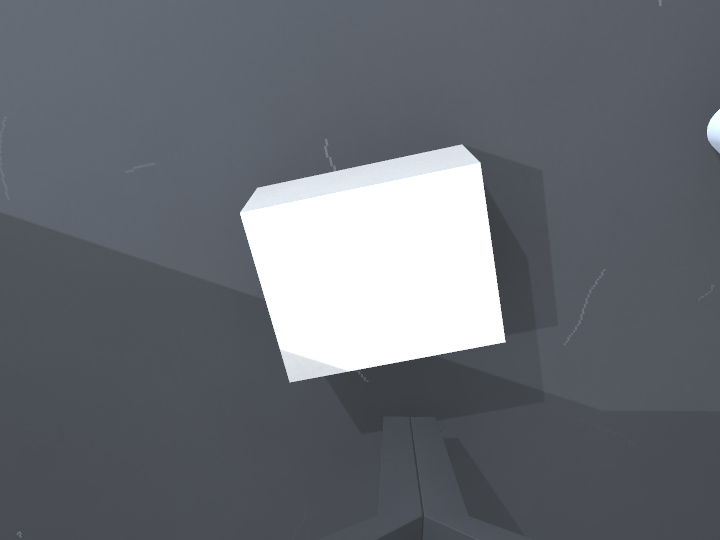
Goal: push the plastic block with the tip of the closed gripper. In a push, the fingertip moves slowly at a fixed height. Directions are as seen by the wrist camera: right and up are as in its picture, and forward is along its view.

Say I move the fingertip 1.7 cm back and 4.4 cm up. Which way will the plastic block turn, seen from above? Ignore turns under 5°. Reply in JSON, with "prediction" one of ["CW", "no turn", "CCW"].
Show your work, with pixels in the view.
The push goes from [408, 454] to [417, 238].
In the view, it goes mostly up.
The center of mass is at [376, 262].
The push's line passes right of the center of mass.
Pushing up, right of the center of mass, turns it counterclockwise.
Answer: {"prediction": "CCW"}

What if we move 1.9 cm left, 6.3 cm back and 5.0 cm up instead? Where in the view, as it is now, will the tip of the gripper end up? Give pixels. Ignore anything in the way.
[272, 161]
